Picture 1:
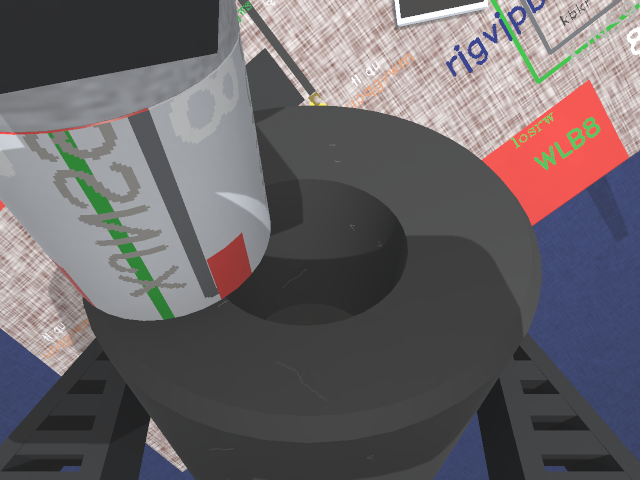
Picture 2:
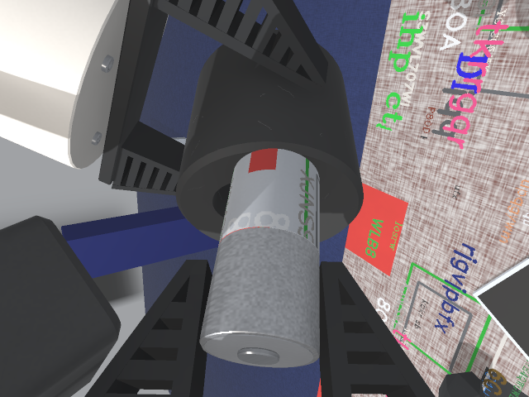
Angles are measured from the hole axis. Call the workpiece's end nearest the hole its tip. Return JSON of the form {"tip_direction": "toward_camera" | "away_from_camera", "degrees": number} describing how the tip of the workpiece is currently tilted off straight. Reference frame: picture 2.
{"tip_direction": "away_from_camera", "degrees": 3.1}
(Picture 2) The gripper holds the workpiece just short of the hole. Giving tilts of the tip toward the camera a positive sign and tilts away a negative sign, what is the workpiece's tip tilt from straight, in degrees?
-3.1°
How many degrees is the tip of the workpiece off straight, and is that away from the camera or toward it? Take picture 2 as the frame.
3.1°, away from the camera
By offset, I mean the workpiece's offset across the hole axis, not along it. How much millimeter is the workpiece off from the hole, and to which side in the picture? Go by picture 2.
7.4 mm to the right
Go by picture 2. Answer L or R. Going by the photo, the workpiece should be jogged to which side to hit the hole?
L
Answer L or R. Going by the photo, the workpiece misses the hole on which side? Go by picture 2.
R
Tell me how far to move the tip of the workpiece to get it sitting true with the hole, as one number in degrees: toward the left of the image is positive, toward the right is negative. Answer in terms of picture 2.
4.4°
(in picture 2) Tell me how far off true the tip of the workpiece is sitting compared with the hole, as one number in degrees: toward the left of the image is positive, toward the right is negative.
-4.4°
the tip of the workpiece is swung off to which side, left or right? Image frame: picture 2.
right
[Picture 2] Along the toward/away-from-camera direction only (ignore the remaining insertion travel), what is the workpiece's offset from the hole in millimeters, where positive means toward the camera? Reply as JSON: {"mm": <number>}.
{"mm": 16.2}
